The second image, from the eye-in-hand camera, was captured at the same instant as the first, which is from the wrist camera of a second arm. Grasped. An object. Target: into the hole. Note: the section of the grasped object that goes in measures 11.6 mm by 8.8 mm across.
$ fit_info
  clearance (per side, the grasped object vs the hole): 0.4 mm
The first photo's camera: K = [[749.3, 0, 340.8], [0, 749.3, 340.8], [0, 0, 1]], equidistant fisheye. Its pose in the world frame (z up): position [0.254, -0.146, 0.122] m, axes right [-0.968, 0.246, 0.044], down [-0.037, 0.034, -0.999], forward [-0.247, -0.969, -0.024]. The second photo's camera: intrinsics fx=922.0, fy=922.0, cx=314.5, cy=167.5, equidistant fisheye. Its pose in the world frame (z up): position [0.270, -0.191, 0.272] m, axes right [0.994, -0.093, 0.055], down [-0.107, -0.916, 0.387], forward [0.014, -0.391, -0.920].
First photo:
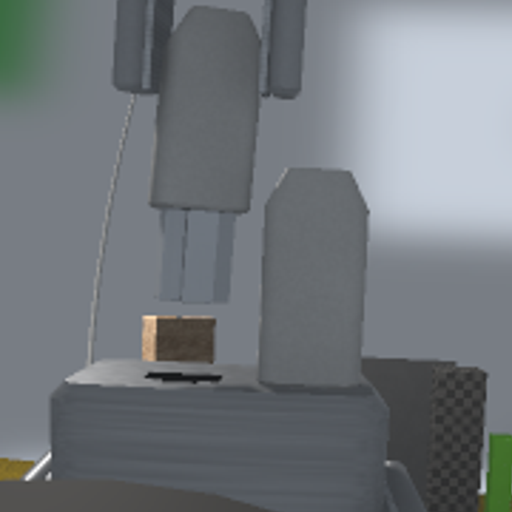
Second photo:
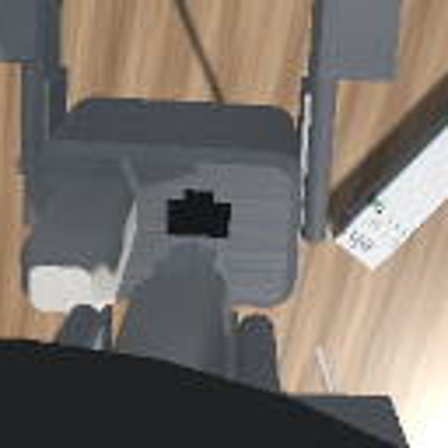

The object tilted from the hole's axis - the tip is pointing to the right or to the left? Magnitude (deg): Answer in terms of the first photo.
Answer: 2° left
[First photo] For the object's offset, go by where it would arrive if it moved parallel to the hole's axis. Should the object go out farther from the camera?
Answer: No
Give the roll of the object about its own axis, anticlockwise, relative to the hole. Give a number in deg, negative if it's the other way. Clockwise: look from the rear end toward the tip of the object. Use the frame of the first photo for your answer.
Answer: 18
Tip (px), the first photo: [190, 300]
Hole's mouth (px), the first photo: [183, 376]
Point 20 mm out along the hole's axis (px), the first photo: [187, 252]
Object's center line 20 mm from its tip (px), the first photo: [200, 180]
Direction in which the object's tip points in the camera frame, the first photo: [-0.09, 0.99, 0.12]
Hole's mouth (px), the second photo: [198, 218]
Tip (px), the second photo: [192, 270]
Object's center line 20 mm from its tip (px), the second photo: [180, 319]
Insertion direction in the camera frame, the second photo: [-0.06, -0.32, 0.95]
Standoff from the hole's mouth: 12 mm
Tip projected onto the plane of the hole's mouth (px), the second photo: [196, 244]
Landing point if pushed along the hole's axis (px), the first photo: [188, 372]
